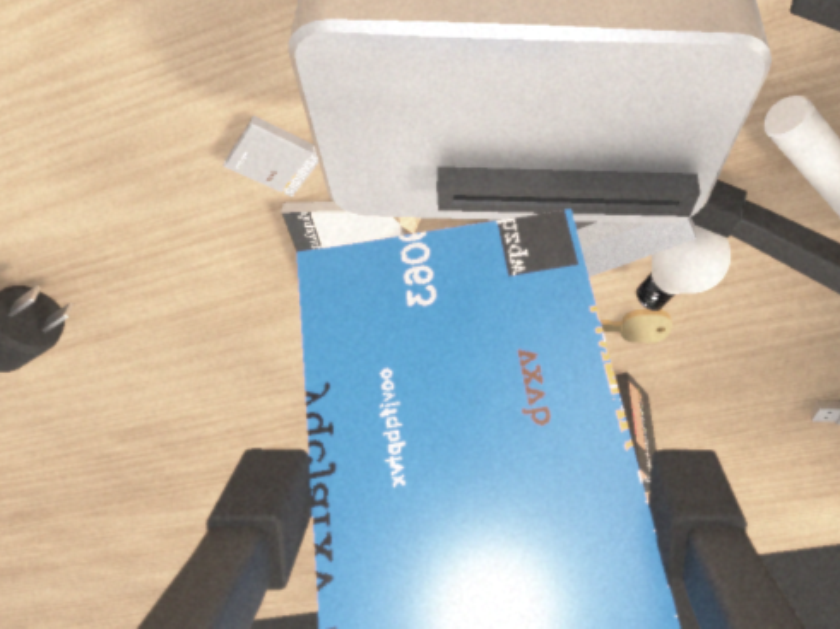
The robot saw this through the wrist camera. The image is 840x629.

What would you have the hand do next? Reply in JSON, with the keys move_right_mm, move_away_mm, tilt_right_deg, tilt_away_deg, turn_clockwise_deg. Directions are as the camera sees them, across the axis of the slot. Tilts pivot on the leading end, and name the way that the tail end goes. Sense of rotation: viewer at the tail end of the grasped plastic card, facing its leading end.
{"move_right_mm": 28.4, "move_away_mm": 27.7, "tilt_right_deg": -11, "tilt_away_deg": -5, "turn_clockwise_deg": 2}
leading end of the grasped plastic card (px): [436, 230]
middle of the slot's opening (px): [567, 202]
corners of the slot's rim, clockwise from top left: [453, 196], [680, 202], [678, 207], [453, 202]
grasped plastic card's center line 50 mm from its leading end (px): [479, 495]
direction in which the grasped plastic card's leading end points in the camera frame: [-0.19, -0.87, 0.46]
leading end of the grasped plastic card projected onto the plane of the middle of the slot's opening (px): [442, 130]
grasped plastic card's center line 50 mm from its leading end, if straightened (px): [420, 496]
